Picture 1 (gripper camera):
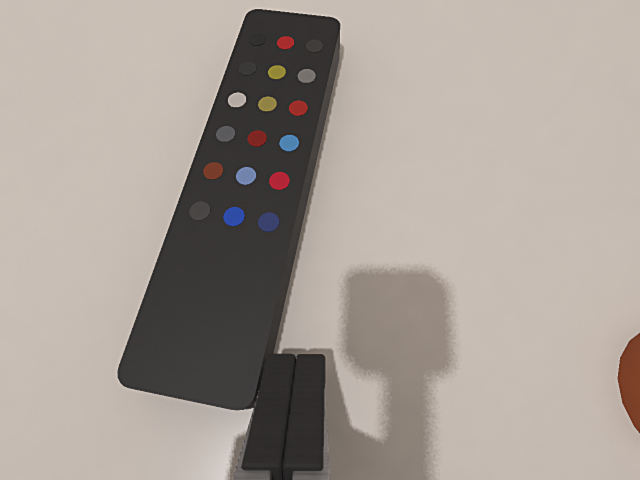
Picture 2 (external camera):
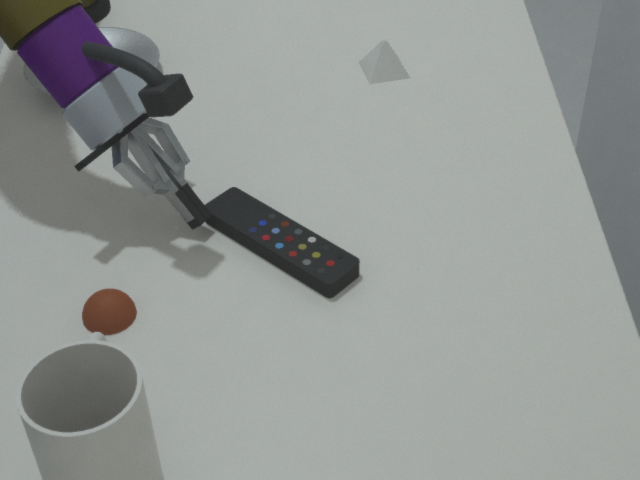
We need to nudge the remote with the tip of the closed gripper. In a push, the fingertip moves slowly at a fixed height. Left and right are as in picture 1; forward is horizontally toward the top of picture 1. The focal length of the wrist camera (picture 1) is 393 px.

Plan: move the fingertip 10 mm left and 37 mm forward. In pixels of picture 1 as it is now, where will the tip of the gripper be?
(270, 258)

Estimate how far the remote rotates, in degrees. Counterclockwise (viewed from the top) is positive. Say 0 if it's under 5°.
-10

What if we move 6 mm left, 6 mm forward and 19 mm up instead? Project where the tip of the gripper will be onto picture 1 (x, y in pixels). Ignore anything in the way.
(269, 345)
